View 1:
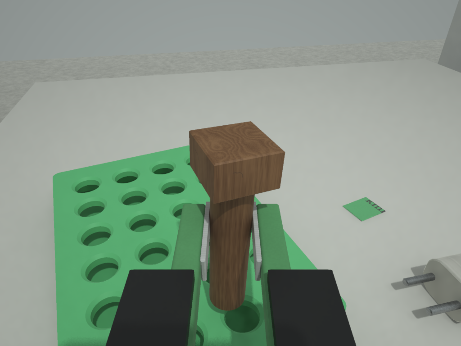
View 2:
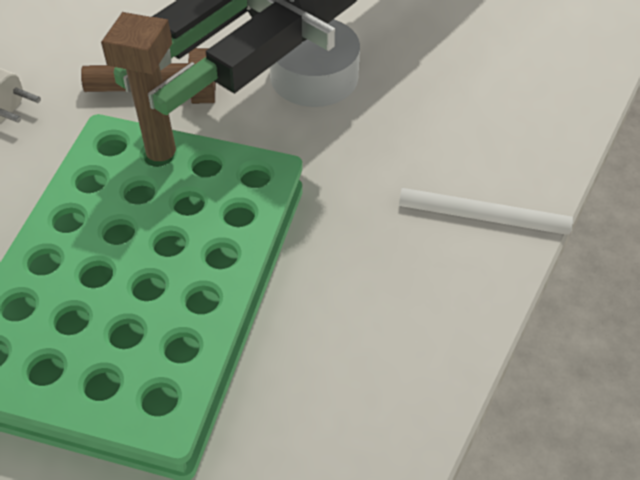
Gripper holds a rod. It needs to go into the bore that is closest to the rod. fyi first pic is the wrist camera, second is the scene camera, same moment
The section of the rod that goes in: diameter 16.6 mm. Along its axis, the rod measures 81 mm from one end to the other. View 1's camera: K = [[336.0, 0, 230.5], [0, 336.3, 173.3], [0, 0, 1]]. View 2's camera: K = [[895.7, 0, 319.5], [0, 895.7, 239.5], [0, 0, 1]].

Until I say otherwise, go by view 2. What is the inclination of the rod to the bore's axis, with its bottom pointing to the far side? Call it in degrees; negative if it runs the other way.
-2
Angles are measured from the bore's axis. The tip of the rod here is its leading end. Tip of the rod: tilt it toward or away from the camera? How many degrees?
Away, 2°
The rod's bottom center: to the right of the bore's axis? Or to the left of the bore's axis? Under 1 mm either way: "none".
right
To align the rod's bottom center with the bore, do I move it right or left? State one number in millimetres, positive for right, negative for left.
-1.6
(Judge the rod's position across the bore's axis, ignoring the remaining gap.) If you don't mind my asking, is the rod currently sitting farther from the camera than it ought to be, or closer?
closer
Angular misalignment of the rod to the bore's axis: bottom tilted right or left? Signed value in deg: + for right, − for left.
1
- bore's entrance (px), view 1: x=241, y=313
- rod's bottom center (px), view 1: x=227, y=294
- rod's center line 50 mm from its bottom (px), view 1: x=231, y=212
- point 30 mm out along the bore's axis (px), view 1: x=243, y=270
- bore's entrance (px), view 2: x=158, y=153
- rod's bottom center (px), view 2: x=160, y=150
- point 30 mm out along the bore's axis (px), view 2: x=151, y=114
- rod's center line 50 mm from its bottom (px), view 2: x=145, y=80
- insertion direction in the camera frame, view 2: [-0.01, 0.61, 0.79]
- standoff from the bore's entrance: 9.5 mm
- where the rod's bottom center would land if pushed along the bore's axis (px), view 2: x=163, y=162
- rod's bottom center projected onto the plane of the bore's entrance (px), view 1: x=227, y=307
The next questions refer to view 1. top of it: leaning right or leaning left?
right
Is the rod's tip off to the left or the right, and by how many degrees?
The left, 2°
